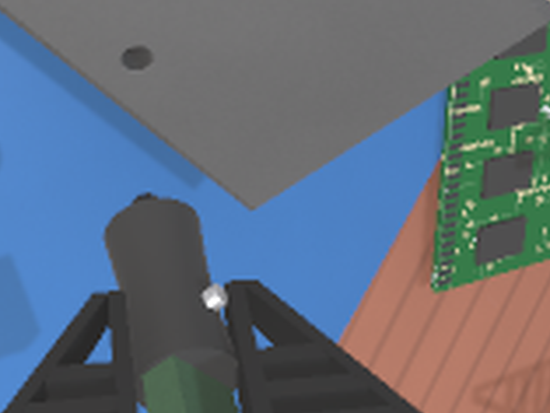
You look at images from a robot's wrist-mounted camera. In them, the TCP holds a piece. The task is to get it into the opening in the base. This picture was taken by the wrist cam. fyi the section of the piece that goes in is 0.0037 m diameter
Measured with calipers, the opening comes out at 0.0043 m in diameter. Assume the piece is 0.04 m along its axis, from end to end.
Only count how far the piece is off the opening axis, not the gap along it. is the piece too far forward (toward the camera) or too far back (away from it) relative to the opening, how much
too far back, 3 mm

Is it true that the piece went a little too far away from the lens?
Yes

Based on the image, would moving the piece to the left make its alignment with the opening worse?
Yes

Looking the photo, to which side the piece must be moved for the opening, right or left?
Right

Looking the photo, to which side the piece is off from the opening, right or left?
Left

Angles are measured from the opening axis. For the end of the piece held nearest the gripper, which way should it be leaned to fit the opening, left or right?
left

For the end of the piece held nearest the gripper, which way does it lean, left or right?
right

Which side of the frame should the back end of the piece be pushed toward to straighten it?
Left
